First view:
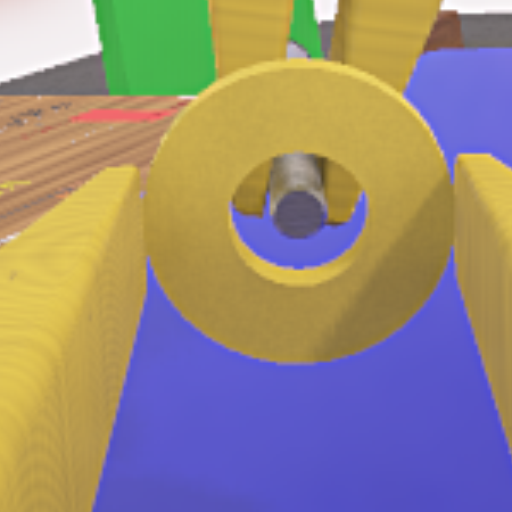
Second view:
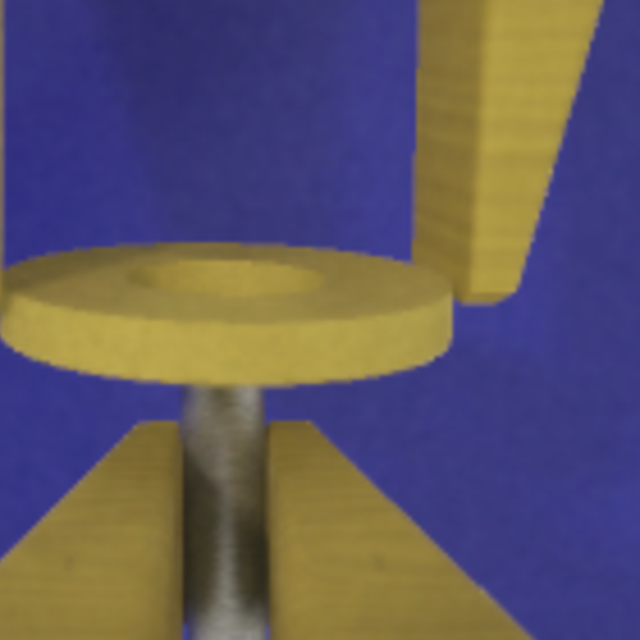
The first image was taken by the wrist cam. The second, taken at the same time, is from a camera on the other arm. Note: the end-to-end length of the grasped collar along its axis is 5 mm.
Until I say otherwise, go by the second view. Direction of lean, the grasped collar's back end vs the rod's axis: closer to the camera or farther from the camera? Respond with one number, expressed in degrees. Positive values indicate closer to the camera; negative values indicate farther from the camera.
-2
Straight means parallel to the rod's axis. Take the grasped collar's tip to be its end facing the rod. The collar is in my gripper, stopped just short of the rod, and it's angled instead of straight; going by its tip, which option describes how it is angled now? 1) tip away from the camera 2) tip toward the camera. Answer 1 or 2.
2
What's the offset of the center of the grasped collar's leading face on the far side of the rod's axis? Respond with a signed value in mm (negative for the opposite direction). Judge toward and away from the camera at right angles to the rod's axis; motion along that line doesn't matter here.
-1.6
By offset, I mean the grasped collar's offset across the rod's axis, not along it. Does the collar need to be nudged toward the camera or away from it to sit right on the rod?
Away from it
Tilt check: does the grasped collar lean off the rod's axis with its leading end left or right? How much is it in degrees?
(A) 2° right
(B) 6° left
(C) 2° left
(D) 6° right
C
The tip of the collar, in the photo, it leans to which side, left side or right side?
left
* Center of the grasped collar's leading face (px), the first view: [299, 205]
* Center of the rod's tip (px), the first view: [299, 214]
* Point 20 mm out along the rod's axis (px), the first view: [309, 277]
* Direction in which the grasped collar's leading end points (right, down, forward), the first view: [-0.02, -0.20, 0.98]
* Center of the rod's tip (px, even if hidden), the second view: [221, 340]
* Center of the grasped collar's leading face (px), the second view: [224, 331]
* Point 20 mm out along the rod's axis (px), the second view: [216, 117]
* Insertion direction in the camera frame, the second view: [0.02, 0.99, 0.15]
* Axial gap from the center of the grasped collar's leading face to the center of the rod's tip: 1.2 mm
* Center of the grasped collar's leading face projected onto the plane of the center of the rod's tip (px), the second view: [225, 345]
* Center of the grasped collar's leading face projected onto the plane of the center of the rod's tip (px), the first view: [298, 201]
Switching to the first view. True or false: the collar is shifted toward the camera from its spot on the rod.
True
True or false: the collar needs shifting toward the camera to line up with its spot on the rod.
False
